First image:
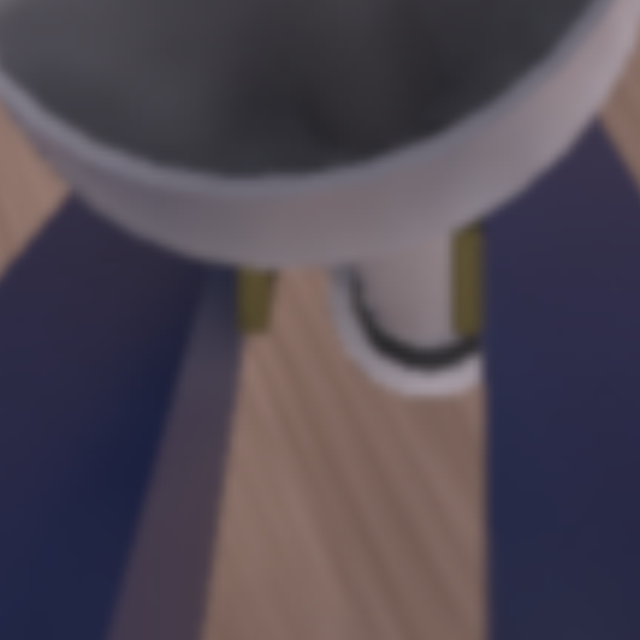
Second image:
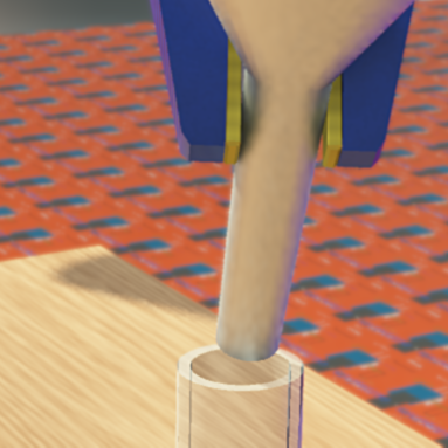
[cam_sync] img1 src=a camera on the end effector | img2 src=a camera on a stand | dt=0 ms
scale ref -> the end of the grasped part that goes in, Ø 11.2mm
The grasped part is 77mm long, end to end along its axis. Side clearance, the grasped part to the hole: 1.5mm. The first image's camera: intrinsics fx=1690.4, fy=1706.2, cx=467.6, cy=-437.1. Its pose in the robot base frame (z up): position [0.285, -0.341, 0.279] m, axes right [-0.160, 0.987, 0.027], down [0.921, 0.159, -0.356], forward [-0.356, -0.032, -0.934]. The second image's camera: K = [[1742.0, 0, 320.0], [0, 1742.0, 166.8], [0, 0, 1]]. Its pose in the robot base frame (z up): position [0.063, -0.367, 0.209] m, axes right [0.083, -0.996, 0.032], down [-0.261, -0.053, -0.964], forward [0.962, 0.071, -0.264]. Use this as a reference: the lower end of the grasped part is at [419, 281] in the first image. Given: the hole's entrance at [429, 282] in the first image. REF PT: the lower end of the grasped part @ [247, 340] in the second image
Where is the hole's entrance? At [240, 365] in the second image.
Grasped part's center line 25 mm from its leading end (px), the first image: [390, 178]
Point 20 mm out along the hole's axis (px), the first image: [430, 292]
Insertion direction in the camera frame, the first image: [-0.03, 0.36, 0.93]
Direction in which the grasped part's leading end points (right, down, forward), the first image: [0.06, 0.63, 0.77]
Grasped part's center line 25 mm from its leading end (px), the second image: [270, 194]
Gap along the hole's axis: 3.9 mm
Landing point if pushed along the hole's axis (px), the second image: [247, 366]
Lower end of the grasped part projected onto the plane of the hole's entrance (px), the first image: [419, 280]
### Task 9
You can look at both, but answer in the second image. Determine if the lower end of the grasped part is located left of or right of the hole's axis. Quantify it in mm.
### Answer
0.9 mm right
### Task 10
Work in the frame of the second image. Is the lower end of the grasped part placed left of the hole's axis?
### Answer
No
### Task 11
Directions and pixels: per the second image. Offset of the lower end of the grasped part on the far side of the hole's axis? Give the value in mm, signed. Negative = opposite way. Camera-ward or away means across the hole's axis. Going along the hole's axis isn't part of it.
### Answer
-0.2
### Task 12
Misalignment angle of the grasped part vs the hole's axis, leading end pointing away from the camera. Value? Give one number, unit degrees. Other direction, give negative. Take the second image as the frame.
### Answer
+18
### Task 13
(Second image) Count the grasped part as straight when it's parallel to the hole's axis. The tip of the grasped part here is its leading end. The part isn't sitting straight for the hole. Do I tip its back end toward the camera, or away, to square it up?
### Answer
Away
